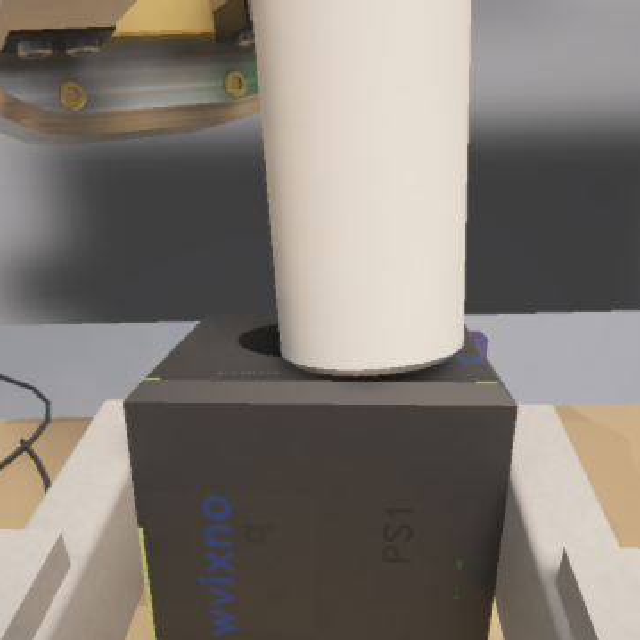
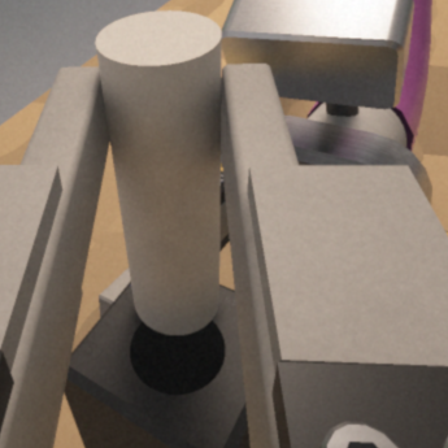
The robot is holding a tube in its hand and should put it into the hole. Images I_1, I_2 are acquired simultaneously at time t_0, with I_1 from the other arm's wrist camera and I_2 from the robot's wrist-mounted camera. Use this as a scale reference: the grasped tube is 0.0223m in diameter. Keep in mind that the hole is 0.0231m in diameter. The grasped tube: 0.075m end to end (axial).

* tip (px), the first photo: [370, 353]
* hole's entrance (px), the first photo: [318, 337]
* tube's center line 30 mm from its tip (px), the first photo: [362, 79]
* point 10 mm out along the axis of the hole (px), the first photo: [318, 264]
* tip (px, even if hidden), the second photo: [176, 298]
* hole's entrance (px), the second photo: [176, 347]
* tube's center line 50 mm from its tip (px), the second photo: [165, 148]
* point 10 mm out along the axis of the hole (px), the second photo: [173, 321]
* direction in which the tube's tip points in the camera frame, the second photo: [0.09, 0.82, 0.57]
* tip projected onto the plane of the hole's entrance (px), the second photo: [176, 300]
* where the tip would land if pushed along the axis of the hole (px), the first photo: [370, 359]

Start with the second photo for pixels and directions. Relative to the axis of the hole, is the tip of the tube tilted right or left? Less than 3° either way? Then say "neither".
neither

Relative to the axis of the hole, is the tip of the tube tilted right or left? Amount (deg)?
left, 2°

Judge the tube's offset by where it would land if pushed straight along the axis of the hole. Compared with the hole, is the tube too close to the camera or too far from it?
Too far

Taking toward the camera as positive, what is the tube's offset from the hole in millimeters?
-13.6 mm

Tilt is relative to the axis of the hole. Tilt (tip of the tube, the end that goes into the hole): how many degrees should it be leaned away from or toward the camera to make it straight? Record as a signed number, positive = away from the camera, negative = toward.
-3°

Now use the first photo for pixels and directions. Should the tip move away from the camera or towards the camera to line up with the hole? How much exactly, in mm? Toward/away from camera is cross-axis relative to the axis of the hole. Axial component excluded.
away, 11.8 mm

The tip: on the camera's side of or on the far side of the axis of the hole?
camera's side
